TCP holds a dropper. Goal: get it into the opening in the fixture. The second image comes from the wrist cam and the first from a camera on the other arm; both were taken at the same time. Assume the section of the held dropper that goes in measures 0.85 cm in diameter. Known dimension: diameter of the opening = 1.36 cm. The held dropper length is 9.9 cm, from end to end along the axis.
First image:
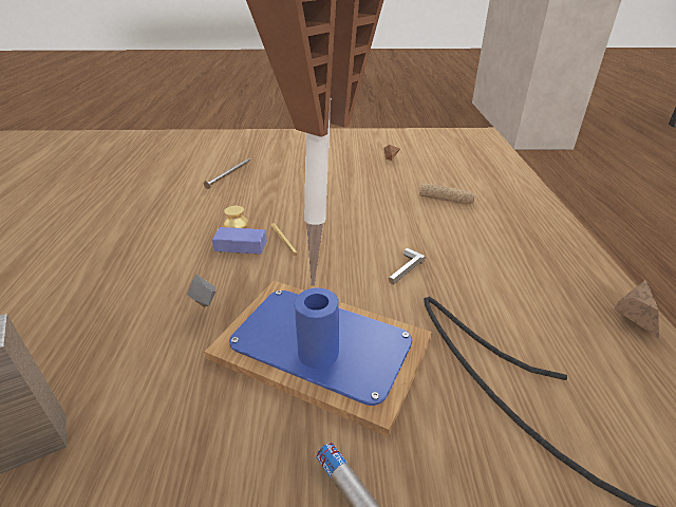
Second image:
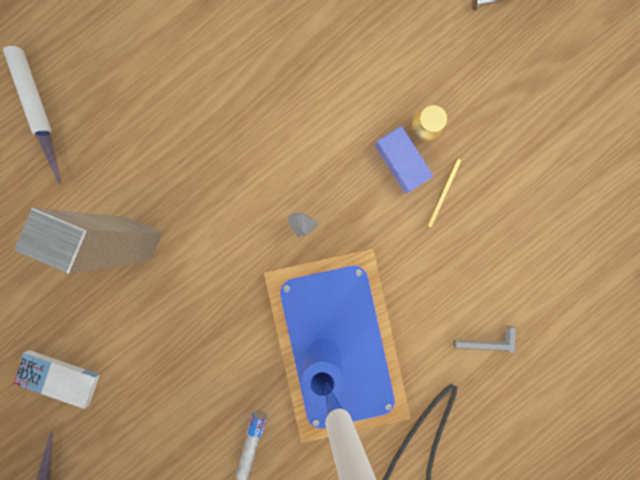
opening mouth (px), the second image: (322, 384)
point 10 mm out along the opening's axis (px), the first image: (315, 287)
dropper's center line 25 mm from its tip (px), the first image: (314, 244)
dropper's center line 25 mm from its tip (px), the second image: (333, 406)
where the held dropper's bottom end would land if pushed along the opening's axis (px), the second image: (325, 376)
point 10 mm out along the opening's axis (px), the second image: (322, 392)
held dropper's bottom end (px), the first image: (312, 285)
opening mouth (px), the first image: (316, 301)
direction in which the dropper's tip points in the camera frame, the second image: [-0.14, 0.04, 0.99]
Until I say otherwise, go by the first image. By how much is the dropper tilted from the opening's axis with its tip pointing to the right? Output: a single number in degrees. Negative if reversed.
-3.7
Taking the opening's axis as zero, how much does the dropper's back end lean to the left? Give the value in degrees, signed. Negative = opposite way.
-3.7
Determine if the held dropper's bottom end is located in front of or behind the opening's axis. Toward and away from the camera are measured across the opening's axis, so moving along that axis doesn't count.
behind
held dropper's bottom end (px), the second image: (325, 383)
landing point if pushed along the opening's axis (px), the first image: (313, 296)
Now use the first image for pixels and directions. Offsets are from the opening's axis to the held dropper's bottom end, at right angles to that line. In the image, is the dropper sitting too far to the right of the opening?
No
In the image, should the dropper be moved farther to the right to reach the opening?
Yes
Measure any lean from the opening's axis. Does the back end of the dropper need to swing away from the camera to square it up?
No
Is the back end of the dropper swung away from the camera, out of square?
Yes
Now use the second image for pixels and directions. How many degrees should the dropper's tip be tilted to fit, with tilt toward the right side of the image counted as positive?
7.8°
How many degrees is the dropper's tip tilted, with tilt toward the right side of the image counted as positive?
-7.8°
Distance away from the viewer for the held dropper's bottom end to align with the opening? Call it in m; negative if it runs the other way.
0.0040
